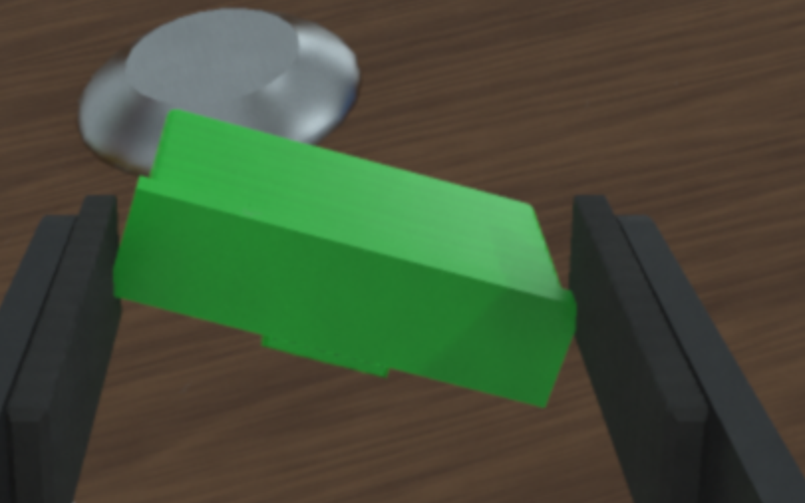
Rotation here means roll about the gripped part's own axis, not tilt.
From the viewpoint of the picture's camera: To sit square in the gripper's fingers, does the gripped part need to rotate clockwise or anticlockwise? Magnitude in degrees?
16.4 deg anticlockwise
